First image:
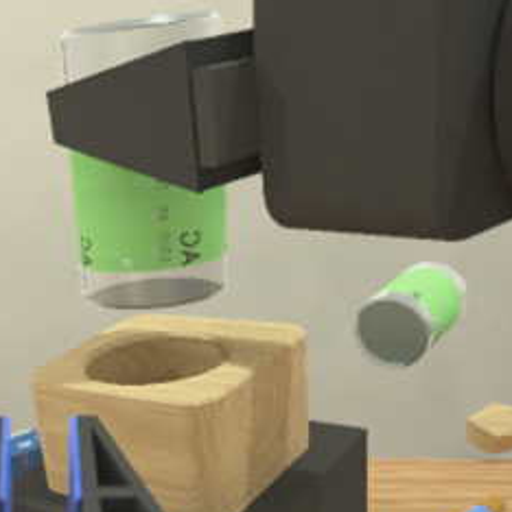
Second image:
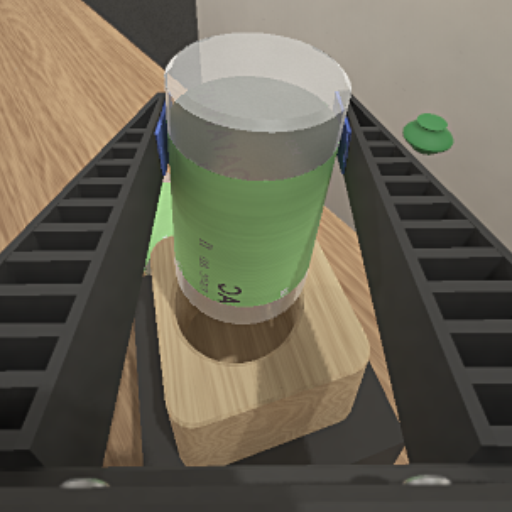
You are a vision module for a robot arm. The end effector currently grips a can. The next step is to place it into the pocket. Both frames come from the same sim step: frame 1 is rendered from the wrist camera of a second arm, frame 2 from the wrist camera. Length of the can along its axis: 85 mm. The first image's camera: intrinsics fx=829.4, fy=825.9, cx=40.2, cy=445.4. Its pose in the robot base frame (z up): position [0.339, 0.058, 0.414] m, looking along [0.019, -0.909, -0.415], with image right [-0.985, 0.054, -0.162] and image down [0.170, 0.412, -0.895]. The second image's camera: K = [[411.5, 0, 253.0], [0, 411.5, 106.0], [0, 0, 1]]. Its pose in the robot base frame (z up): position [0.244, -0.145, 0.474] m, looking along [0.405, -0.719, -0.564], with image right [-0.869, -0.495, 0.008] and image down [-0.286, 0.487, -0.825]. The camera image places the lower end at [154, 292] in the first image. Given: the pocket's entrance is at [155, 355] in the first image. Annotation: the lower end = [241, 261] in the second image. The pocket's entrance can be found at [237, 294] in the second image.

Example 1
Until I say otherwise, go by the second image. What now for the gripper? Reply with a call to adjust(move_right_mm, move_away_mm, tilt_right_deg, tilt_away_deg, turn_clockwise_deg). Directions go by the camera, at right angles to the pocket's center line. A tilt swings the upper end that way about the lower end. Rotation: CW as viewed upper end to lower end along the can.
adjust(-2.1, 1.0, -4, 0, 0)
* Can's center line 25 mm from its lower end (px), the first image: [150, 220]
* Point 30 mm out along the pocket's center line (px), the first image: [146, 275]
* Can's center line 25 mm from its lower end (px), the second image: [245, 218]
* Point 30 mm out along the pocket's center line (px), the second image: [235, 249]
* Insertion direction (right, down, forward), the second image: [-0.01, 0.83, 0.56]
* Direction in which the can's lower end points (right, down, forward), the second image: [-0.07, 0.82, 0.56]
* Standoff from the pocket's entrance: 23 mm
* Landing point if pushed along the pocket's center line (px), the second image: [242, 296]
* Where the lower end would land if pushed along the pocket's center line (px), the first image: [161, 354]
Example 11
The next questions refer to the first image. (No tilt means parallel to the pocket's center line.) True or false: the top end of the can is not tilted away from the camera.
False
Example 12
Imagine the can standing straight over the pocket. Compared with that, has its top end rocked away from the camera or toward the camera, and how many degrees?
Away from the camera, 2 degrees.
